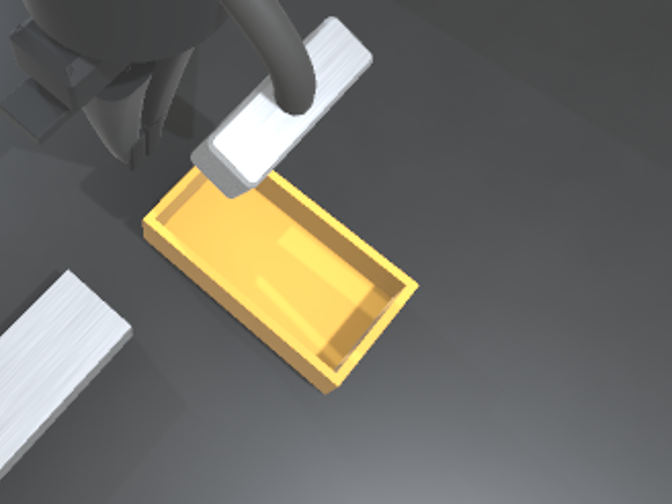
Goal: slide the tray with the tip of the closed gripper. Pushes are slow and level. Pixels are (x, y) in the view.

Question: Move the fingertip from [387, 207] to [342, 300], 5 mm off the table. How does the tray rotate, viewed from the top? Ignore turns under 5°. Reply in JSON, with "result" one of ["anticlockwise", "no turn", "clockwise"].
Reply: {"result": "clockwise"}
